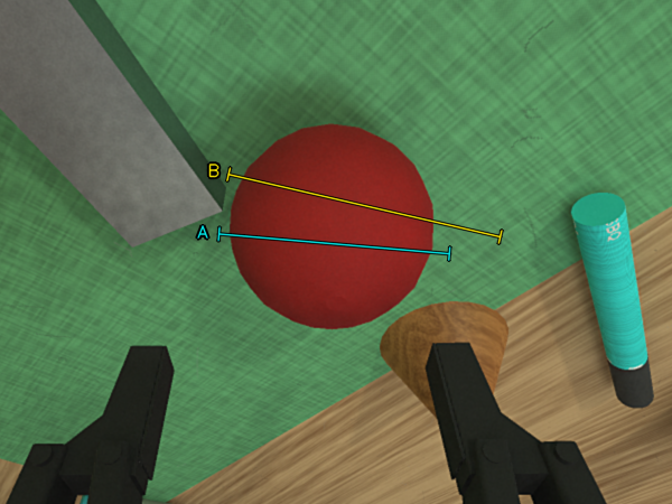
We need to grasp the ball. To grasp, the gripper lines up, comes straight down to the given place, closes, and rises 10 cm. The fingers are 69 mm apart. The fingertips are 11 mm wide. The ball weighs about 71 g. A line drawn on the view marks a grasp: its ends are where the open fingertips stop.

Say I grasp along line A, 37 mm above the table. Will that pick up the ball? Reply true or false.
true
